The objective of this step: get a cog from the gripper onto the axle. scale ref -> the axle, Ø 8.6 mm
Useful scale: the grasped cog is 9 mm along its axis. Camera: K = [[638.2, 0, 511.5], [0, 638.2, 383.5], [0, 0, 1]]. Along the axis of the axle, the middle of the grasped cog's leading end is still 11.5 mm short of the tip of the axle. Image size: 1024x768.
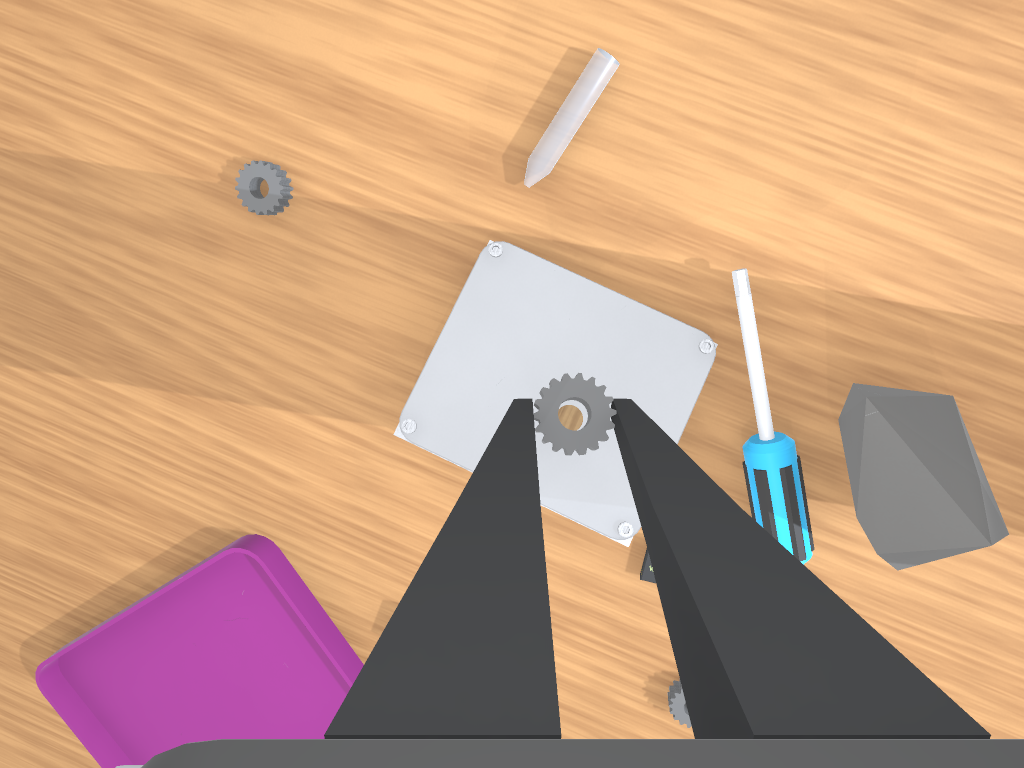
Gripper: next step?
It's lined up and straight, so guide it straight on.

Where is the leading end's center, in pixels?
(571, 415)

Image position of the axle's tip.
(569, 418)

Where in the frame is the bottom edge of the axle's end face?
(569, 432)

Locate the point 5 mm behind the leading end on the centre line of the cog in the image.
(573, 414)

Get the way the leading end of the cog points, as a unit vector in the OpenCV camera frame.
[0.00, 0.12, 0.99]

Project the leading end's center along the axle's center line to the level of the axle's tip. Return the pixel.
(568, 418)

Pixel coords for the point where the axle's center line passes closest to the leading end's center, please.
(572, 415)

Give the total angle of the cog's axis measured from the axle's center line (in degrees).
0°
